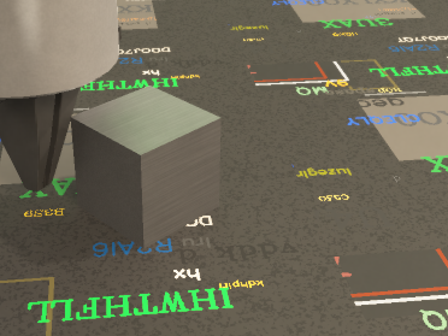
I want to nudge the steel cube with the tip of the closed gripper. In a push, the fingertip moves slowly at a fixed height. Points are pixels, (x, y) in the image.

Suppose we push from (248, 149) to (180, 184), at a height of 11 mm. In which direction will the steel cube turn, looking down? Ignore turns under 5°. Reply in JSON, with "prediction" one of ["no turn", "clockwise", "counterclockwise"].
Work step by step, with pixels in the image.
In the image, it goes mostly left.
The center of mass is at (147, 163). Projected to the push's height, it's at (147, 181).
The push's line passes below the center of mass.
Pushing left, below the center of mass, turns it clockwise.
Answer: {"prediction": "clockwise"}
